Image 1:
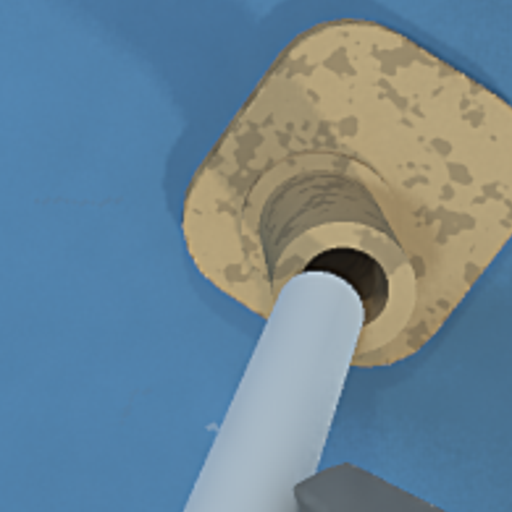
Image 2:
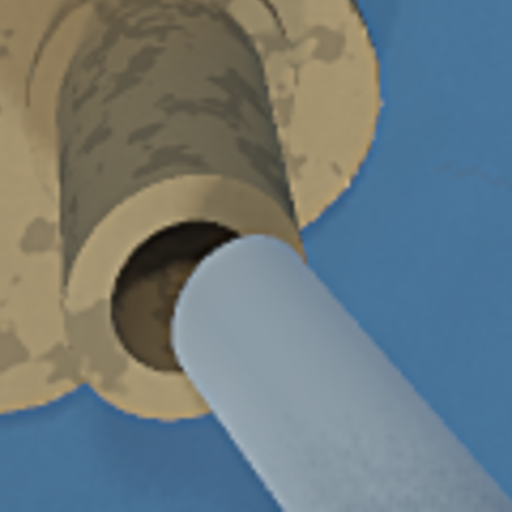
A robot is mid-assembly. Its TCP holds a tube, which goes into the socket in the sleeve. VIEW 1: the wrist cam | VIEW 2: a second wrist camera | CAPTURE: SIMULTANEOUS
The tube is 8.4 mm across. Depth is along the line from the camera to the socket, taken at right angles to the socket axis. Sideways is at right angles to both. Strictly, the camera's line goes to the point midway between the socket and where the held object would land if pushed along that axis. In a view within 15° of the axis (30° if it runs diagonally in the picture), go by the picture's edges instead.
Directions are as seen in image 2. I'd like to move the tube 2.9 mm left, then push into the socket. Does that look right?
No. Swing the tube's rear end 16° left, pivoting on its tip. Then make that move, and slide it straight in.
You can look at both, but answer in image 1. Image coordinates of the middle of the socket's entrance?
[343, 288]
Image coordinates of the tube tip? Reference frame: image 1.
[320, 309]
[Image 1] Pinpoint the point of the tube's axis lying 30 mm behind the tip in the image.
[263, 459]
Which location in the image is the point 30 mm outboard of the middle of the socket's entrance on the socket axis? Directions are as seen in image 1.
[383, 393]
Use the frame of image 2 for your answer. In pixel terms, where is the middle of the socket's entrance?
[187, 296]
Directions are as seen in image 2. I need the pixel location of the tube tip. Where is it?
[241, 311]
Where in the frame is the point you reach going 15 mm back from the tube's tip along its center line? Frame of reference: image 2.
[345, 442]
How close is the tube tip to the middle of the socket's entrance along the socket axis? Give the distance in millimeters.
2.7 mm
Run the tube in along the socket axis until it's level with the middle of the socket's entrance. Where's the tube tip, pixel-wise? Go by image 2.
[237, 286]
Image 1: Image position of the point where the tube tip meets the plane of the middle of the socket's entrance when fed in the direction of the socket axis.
[317, 301]
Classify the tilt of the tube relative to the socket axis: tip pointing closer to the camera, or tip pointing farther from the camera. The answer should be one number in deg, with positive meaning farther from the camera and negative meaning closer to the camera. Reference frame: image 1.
-4
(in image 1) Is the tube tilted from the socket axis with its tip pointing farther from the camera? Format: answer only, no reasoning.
no
